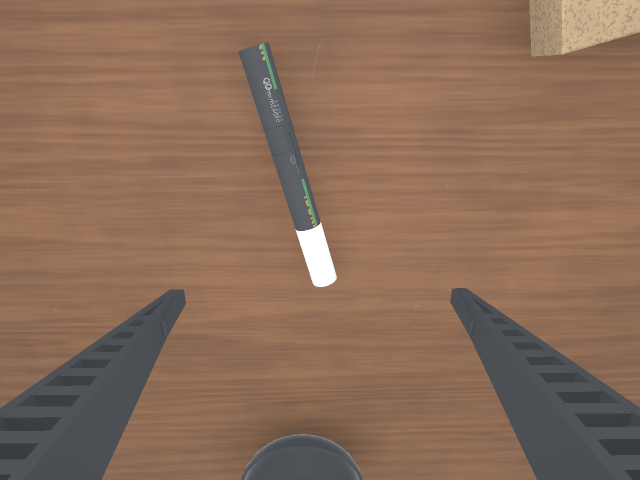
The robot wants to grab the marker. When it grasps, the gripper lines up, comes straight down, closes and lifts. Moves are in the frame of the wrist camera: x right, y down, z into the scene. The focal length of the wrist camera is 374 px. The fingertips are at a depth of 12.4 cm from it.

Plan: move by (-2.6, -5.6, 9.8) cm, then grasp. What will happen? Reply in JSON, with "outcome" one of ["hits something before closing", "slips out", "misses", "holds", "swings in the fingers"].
{"outcome": "holds"}

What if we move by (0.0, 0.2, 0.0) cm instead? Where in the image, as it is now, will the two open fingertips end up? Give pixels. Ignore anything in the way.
(185, 303) and (450, 301)

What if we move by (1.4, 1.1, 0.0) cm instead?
(228, 331) and (493, 329)

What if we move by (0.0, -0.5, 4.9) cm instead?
(223, 268) and (413, 267)

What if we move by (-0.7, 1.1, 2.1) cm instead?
(185, 317) and (413, 316)
